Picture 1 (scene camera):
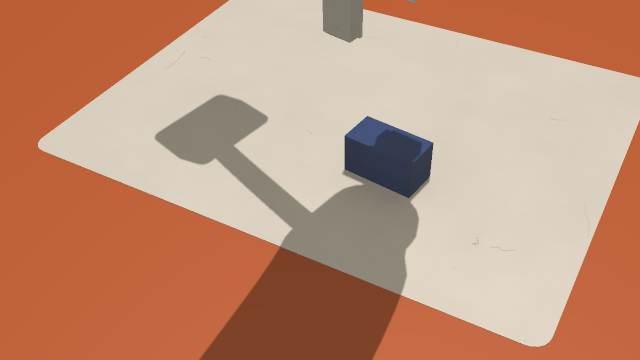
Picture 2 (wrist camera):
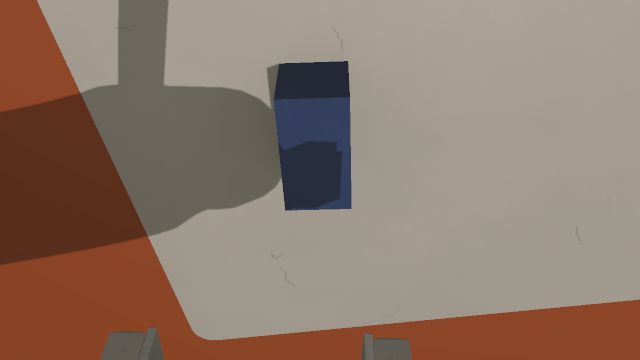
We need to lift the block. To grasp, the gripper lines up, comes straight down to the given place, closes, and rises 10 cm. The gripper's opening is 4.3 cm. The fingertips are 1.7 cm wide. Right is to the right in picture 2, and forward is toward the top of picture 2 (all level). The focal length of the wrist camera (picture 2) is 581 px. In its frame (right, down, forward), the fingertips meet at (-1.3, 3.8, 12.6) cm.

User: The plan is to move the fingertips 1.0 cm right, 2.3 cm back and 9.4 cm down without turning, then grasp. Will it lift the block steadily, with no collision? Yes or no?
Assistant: Yes

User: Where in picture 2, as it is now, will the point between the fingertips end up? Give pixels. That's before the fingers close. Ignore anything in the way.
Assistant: (316, 179)

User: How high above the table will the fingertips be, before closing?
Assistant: 1.3 cm
